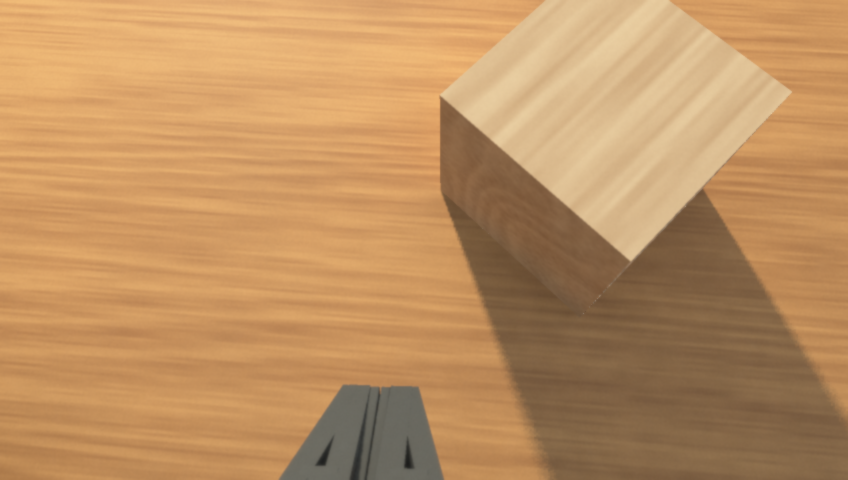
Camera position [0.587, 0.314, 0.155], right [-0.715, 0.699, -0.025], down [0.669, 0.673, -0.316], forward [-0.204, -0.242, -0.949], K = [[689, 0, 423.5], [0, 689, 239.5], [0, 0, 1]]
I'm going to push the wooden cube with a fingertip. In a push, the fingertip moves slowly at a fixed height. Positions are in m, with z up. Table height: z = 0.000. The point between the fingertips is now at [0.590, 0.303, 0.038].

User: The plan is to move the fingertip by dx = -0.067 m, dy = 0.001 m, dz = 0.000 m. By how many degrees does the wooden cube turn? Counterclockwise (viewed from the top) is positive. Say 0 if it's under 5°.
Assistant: 34

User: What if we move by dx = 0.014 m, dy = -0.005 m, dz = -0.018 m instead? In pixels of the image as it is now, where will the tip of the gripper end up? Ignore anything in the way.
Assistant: [314, 470]

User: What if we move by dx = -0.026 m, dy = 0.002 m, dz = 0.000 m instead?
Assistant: [498, 329]

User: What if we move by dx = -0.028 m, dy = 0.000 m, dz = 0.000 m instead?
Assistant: [501, 310]

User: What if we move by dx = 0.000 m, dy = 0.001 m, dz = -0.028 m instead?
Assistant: [398, 442]

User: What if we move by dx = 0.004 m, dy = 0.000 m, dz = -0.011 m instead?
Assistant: [372, 447]
